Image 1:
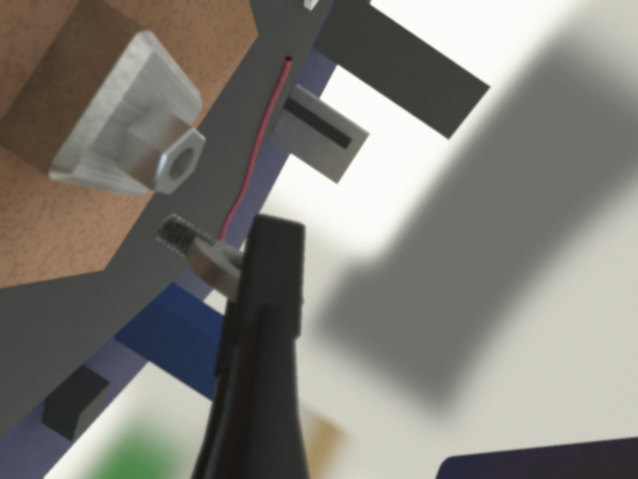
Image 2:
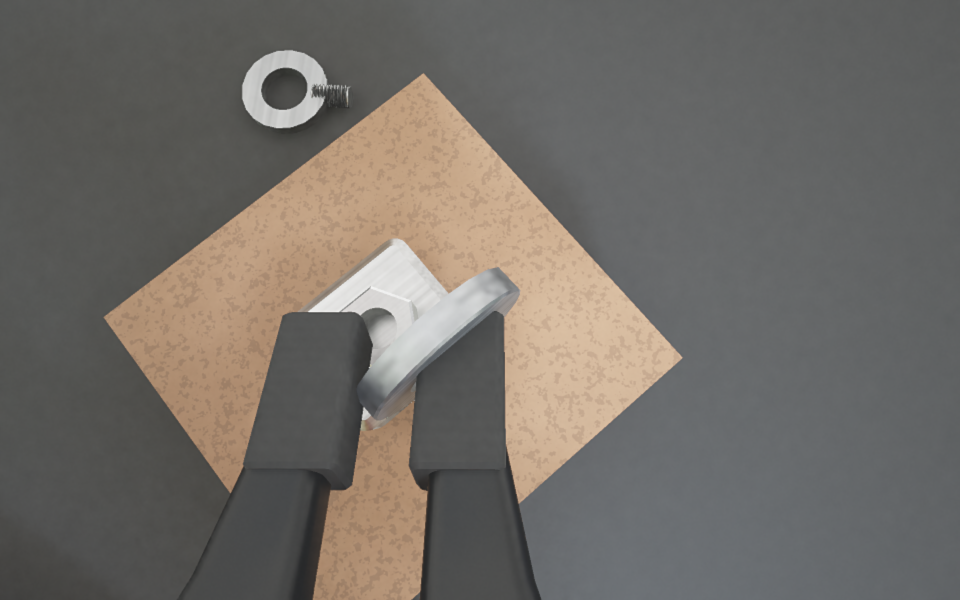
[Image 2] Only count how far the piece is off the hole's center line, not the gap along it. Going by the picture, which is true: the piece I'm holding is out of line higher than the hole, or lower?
lower
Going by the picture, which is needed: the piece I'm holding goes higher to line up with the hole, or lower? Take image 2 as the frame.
higher
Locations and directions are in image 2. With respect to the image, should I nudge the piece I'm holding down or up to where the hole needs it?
up
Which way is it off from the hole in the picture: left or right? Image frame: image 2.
Right
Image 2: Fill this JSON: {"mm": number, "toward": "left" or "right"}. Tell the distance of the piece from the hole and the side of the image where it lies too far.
{"mm": 12.3, "toward": "right"}
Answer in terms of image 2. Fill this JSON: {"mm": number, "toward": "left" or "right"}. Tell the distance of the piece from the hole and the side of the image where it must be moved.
{"mm": 12.3, "toward": "left"}
